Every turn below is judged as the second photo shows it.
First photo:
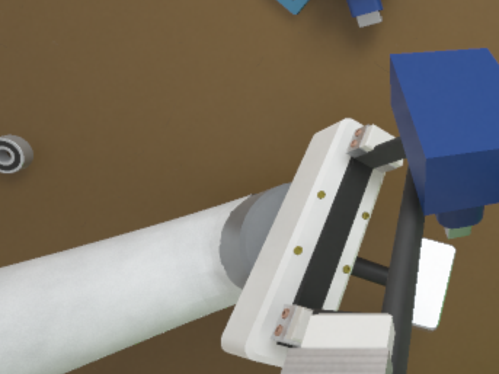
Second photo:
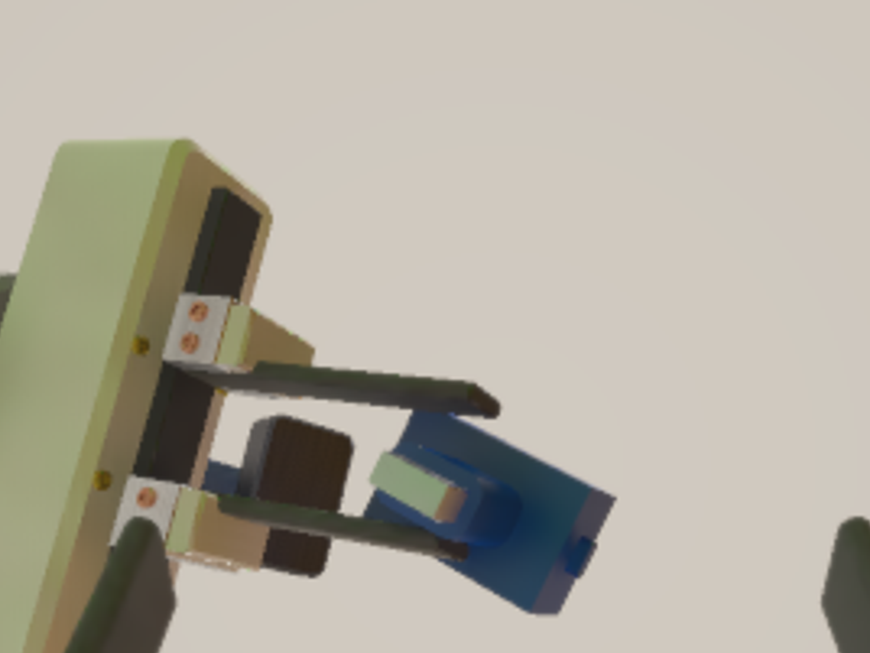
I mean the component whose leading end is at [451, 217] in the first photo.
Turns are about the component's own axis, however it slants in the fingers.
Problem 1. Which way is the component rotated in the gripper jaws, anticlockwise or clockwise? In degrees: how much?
18° clockwise
